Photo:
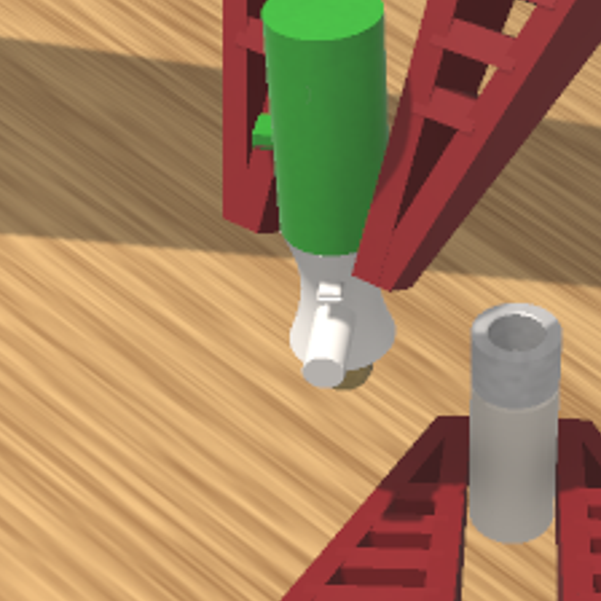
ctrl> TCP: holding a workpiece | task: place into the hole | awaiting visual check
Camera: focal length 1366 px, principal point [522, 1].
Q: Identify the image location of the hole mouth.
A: [516, 331]

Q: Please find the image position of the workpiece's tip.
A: [345, 372]

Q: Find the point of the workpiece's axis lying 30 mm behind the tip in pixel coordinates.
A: [328, 92]

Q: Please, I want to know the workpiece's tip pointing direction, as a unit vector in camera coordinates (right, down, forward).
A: [-0.02, 0.87, 0.49]

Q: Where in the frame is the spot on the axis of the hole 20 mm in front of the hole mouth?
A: [521, 155]

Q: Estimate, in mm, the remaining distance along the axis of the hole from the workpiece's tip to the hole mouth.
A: 3 mm

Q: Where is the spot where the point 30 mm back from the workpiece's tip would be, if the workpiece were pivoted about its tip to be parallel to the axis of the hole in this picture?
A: [333, 80]

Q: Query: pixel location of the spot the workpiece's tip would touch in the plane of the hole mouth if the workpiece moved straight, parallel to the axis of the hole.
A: [346, 395]

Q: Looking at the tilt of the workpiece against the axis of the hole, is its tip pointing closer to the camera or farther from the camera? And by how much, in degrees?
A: Farther, 3°

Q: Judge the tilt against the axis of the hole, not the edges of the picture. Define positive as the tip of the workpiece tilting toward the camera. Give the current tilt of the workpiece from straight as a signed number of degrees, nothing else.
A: -3

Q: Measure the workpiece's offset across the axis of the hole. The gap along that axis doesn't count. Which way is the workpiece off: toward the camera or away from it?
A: Toward the camera, 8 mm.

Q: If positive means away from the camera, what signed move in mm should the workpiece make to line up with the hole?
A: +8 mm

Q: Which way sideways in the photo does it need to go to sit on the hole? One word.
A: right
